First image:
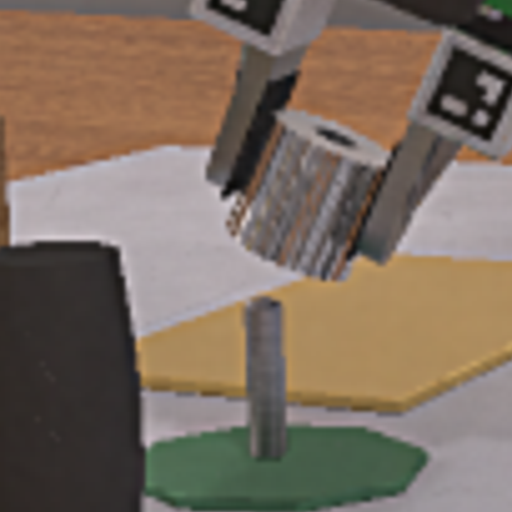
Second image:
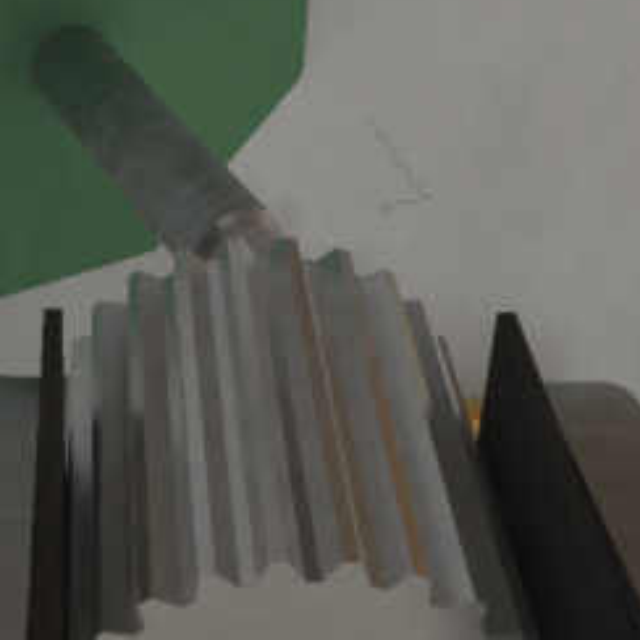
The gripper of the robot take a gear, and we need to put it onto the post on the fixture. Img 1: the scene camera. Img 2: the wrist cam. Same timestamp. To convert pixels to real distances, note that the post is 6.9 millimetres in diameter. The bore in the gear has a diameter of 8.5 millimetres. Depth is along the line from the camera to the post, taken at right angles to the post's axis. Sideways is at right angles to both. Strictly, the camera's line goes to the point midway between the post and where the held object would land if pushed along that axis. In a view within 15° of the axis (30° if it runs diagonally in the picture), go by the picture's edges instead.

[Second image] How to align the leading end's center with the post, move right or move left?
Right

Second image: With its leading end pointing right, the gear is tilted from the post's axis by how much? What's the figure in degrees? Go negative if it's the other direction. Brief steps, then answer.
Leading end at [255, 390]
10 mm back along its center line: [274, 524]
If it were straight, that would be at [350, 510]
The difference has a component of 67.3 px left
At about 18.28 px/mm, that's 67.3 / 18.28 = 3.7 mm
Its rear end leans asin(3.7 / 10) = 22° that way, so its leading end points right
Answer: 22
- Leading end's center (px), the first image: [286, 250]
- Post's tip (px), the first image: [263, 300]
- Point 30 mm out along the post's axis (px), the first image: [256, 130]
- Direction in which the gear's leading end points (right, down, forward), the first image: [-0.38, 0.88, 0.27]
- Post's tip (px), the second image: [242, 258]
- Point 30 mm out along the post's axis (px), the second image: [561, 620]
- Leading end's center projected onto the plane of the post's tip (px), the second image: [189, 306]
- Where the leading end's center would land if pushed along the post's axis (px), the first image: [288, 297]

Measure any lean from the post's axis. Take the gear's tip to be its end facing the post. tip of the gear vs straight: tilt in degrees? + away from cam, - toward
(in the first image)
+7°
